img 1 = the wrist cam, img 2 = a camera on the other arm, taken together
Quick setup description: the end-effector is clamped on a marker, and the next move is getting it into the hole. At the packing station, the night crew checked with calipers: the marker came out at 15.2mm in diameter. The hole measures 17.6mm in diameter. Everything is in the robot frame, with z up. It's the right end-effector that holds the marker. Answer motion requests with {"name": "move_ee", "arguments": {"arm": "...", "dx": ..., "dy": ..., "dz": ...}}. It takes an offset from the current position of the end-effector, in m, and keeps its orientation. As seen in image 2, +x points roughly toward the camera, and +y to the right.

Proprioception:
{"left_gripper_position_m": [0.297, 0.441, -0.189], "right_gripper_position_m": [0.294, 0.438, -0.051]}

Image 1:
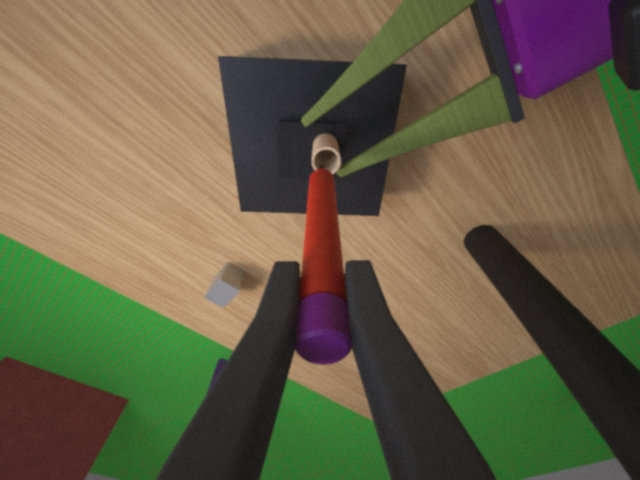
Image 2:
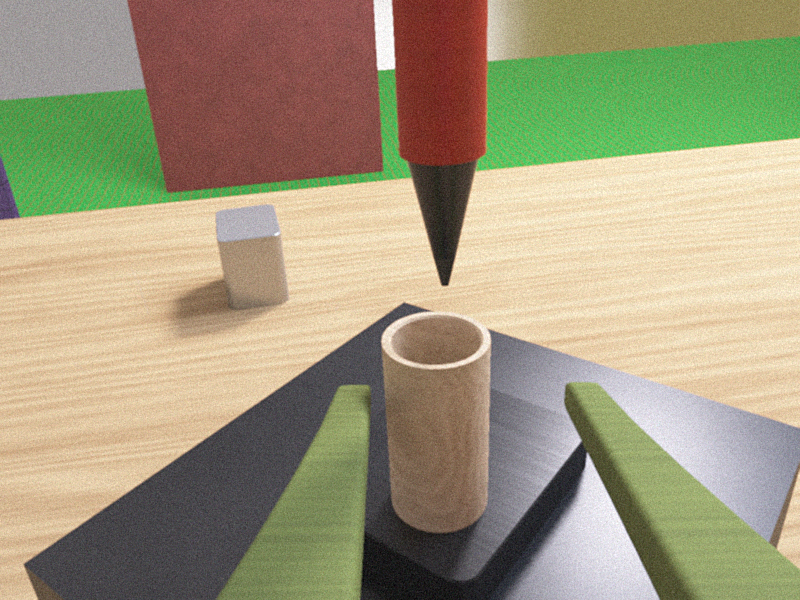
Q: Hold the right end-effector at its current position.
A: {"name": "move_ee", "arguments": {"arm": "right", "dx": 0.000, "dy": 0.000, "dz": 0.000}}
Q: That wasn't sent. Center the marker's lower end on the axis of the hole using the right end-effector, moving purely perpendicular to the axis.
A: {"name": "move_ee", "arguments": {"arm": "right", "dx": 0.002, "dy": -0.002, "dz": 0.000}}
